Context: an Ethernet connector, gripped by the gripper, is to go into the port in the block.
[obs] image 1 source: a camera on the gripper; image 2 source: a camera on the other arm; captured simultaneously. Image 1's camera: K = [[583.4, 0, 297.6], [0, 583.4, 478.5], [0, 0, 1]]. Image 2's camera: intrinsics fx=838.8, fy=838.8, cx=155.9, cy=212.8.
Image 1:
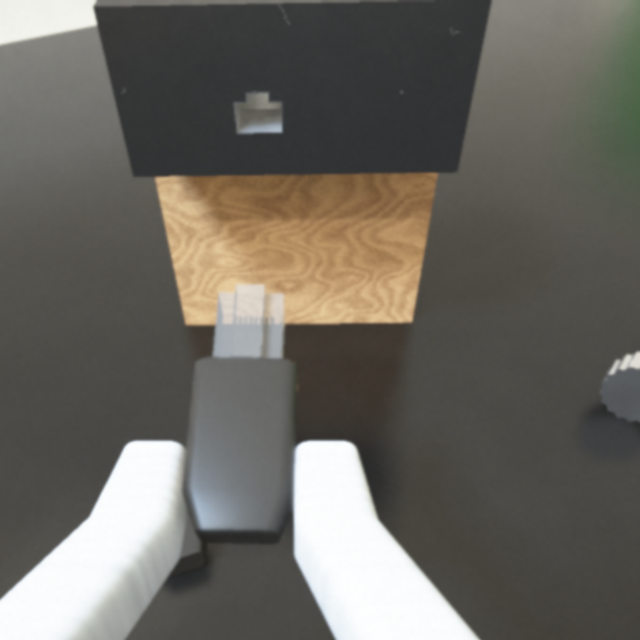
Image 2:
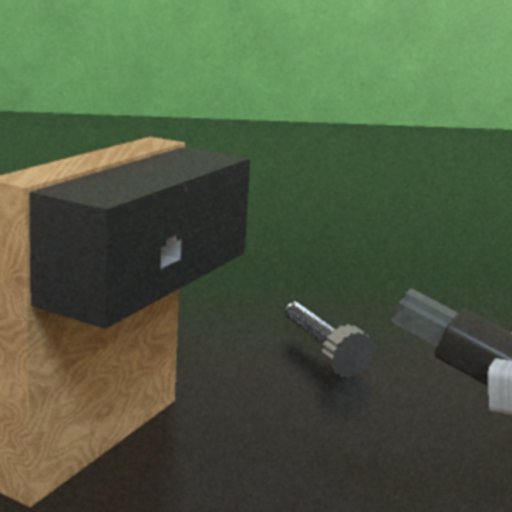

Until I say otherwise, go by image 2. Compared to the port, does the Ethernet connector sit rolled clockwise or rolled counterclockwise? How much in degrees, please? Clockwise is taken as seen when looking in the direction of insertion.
clockwise, 1°
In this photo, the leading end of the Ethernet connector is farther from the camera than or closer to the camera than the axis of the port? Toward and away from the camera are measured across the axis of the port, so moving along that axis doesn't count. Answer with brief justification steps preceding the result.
Image 2: tip at [401, 306], port at [171, 253]
Image 1: tip at [252, 303], port at [258, 117]
Let g be the gap along the axis, d the offset away from image 2's camera, and s the offset downward in image 2
s ≈ -1.2 mm
In image 2 it looks 70.0 mm out along the axis: 0.86 g + 0.5 d = 70.0
In image 1 it looks 2.1 mm across the axis (right is positive): 0.98 d - 0.21 s = 2.1
Solving: g = 80.3 mm, d = 1.9 mm
=> farther
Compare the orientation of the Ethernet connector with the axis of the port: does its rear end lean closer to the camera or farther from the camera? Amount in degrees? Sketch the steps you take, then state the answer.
If it were straight, the Ethernet connector would be seen about 75° from end-on
It's seen about 80° from end-on
Its rear end leans 80 - 75 = 5° farther from the camera, so its tip points closer to the camera
=> farther, 5°
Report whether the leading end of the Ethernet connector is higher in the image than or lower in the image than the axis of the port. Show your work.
Tip at [401, 306], port at [171, 253]
Gap along the axis ≈ 80.0 mm
Pushed straight in, it lands at [174, 250]
Its miss has a component of 3.6 px up in the image
Scale that way ≈ 2.89 px/mm
Offset = 3.6 / 2.89 = 1.2 mm
=> higher
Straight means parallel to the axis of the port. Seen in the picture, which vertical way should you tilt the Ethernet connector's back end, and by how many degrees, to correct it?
Up, 15°
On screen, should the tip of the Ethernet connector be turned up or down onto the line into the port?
down
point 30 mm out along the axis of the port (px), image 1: [253, 173]
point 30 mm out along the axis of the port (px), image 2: [248, 272]
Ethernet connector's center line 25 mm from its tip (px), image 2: [481, 349]
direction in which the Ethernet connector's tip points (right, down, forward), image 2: [-0.77, -0.44, 0.45]
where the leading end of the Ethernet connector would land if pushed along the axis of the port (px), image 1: [267, 115]
